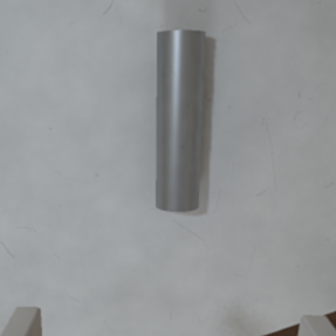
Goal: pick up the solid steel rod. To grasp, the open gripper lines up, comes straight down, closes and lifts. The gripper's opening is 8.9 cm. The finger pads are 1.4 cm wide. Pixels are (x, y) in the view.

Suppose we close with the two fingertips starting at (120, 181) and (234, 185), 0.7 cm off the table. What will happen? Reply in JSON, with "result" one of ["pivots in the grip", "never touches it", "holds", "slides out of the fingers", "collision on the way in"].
{"result": "pivots in the grip"}
